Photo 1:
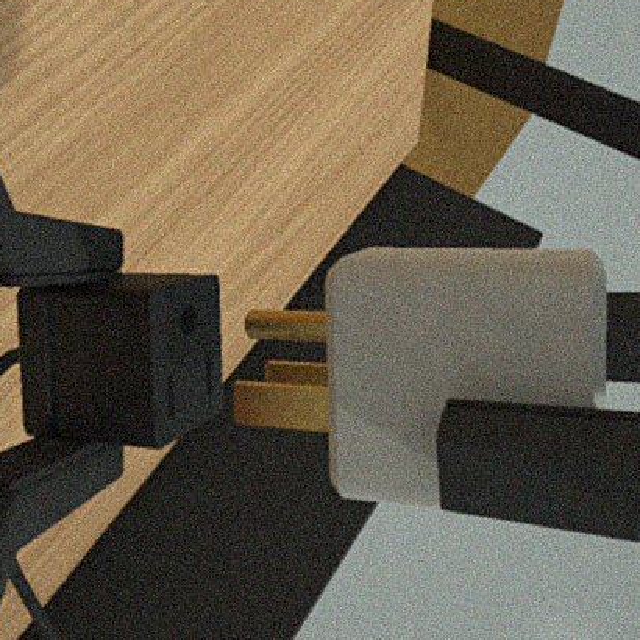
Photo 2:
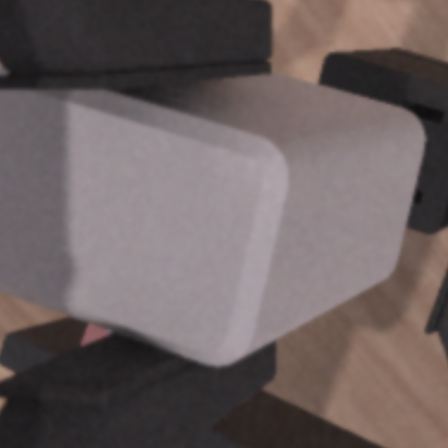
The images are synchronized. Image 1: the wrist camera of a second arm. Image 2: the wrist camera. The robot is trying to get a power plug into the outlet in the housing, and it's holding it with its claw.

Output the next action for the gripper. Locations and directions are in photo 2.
It's lined up and straight, so guide it straight in.
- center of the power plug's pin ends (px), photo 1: (250, 359)
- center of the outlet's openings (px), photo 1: (189, 355)
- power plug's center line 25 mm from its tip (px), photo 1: (401, 368)
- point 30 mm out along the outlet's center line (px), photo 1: (363, 366)
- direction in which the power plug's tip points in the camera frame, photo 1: [-0.95, -0.01, 0.31]
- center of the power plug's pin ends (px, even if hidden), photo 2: (349, 150)
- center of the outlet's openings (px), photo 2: (381, 142)
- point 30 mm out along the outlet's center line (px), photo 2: (282, 167)
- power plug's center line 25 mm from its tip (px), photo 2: (257, 173)
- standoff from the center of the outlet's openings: 11.0 mm
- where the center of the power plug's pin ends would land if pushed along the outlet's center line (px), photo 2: (381, 141)
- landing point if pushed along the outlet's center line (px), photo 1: (190, 355)
